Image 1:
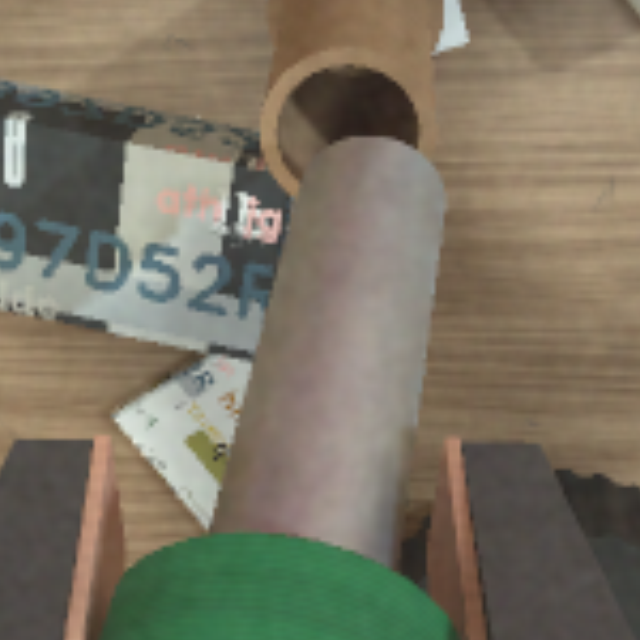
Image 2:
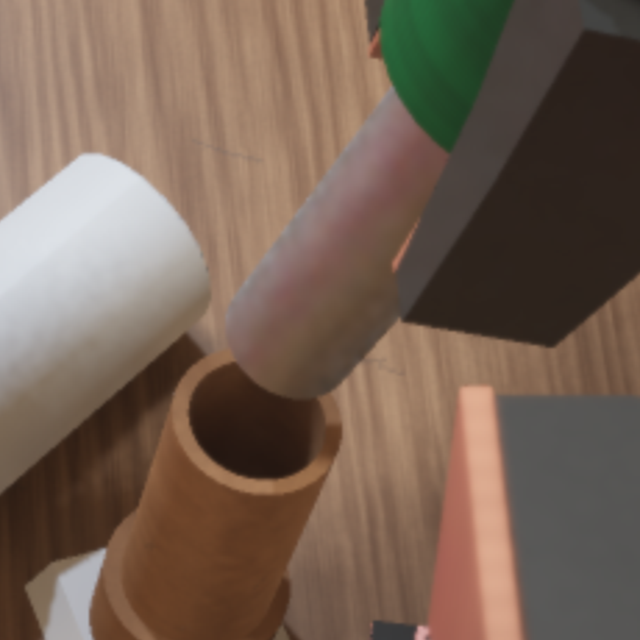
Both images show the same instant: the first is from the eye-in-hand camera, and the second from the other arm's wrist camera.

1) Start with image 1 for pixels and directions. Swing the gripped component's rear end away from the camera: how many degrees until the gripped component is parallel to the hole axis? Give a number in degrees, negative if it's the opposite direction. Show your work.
If it were straight, the gripped component would be seen about 27° from end-on
It's seen about 37° from end-on
Its rear end leans 37 - 27 = 10° further from the camera, so its tip points nearer to the camera
=> -10
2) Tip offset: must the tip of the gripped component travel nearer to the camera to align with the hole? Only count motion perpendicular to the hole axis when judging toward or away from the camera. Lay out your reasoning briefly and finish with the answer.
Image 1: tip at [372, 198], hole at [347, 135]
Image 2: tip at [290, 336], hole at [257, 419]
Let g be the gap along the axis, d the offset away from image 1's camera, and s the offset to the right in image 1
s ≈ 2.7 mm
In image 1 it looks 5.7 mm out along the axis: 0.41 g + 0.91 d - 0.02 s = 5.7
In image 2 it looks 8.8 mm out along the axis: 0.56 g + 0.29 d + 0.78 s = 8.8
Solving: g = 11.3 mm, d = 1.2 mm
=> yes
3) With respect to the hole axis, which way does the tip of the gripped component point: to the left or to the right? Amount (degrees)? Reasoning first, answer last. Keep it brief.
Tip at [372, 198]
30 mm back along its center line: [326, 431]
If it were straight, that would be at [366, 386]
The difference has a component of 38.6 px to the left
At about 13.14 px/mm, that's 38.6 / 13.14 = 2.9 mm
Its rear end leans asin(2.9 / 30) = 6° that way, so its tip points to the right
=> right, 6 degrees
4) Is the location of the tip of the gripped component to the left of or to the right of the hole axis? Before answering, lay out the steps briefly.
Tip at [372, 198], hole at [347, 135]
Gap along the axis ≈ 11.4 mm
Pushed straight in, it lands at [373, 146]
Its miss has a component of 26.6 px to the right
Scale that way ≈ 9.91 px/mm
Offset = 26.6 / 9.91 = 2.7 mm
=> right
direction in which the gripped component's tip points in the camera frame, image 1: [0.17, -0.74, 0.65]
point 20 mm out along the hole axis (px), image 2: [299, 309]
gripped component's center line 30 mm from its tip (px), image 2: [414, 184]
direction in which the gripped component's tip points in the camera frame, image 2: [-0.32, 0.42, 0.85]
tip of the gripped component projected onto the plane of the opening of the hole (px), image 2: [266, 398]
